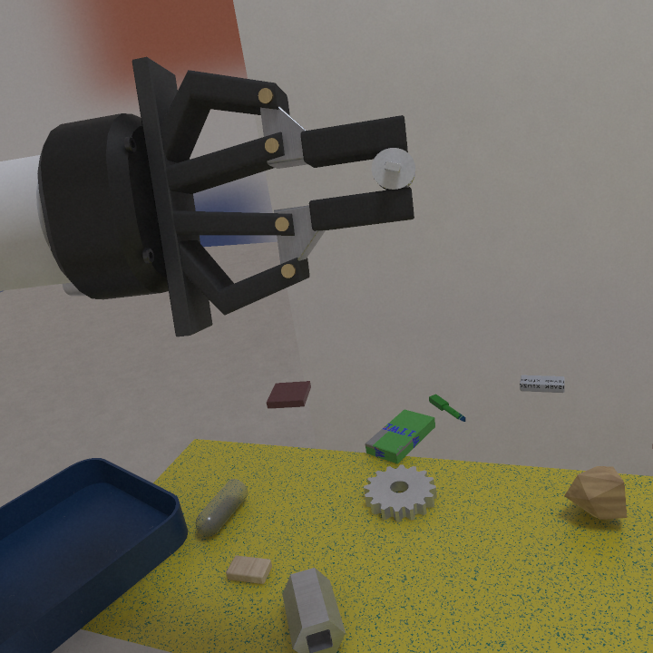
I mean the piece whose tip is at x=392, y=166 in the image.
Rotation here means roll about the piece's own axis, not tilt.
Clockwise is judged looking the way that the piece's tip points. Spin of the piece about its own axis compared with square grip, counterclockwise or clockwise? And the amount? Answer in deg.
19 degrees counterclockwise

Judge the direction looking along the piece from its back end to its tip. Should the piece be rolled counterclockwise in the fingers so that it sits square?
No

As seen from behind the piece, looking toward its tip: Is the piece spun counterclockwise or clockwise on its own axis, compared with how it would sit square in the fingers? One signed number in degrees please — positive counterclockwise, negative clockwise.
19

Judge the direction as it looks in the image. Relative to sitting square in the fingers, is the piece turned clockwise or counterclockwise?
Clockwise

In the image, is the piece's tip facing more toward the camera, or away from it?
Toward
